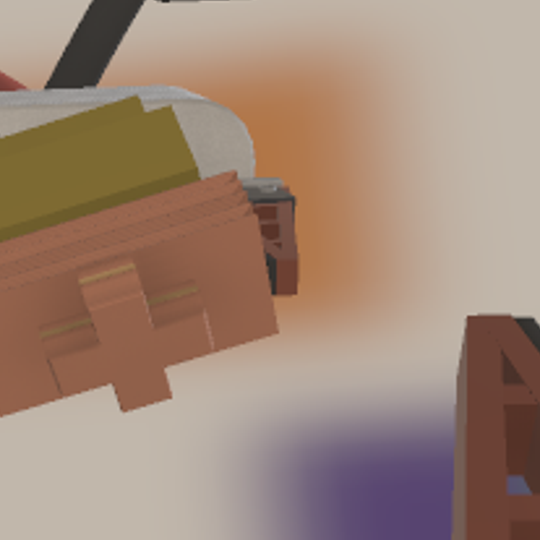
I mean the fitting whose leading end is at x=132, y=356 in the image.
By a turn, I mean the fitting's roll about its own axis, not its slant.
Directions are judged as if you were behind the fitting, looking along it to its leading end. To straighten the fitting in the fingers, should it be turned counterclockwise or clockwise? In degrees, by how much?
Counterclockwise, 17 degrees

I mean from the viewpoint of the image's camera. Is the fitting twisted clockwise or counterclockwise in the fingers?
Counterclockwise

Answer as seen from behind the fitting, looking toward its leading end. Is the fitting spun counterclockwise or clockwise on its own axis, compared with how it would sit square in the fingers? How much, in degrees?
Clockwise, 17 degrees
